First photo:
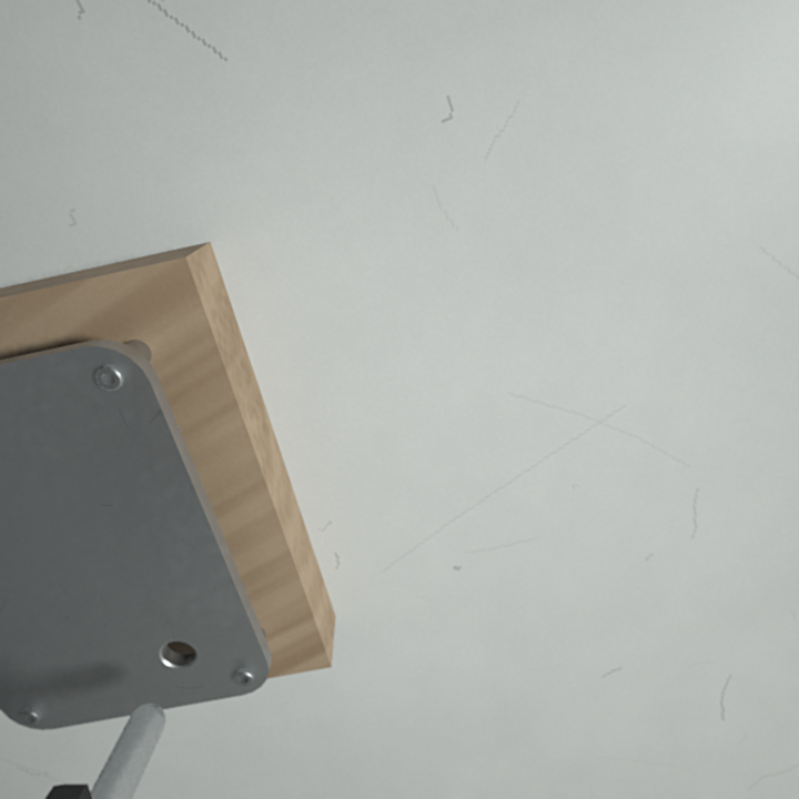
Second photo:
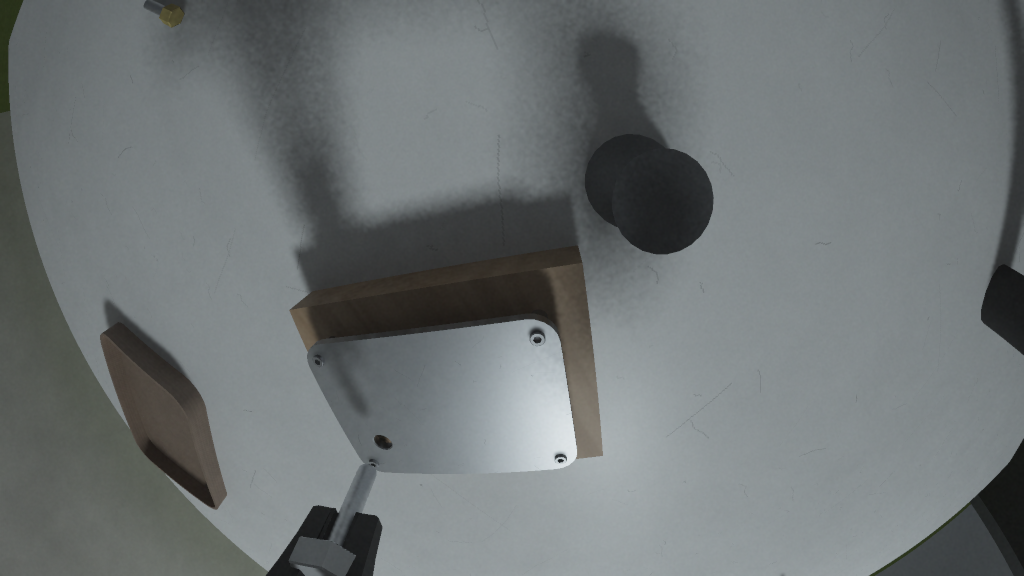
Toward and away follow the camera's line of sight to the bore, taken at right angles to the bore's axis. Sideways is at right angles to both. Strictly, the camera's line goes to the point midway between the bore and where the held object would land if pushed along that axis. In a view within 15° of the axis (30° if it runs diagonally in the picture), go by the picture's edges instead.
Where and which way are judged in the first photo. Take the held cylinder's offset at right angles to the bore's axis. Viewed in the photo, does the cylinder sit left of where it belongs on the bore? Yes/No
Yes
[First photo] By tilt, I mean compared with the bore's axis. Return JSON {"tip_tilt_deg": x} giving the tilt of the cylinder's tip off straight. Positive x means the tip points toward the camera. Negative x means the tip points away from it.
{"tip_tilt_deg": -2.3}
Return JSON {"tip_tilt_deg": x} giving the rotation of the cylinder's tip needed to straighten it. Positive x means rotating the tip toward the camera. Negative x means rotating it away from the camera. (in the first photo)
{"tip_tilt_deg": 2.3}
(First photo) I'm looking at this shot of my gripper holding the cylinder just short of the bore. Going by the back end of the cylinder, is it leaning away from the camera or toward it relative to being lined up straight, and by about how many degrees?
Toward the camera, 2.3°
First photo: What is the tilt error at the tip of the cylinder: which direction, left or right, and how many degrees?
Right, 4.6°
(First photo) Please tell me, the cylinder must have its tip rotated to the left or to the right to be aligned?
To the left.
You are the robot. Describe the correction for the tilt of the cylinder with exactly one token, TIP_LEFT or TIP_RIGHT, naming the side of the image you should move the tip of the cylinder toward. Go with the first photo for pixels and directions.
TIP_LEFT
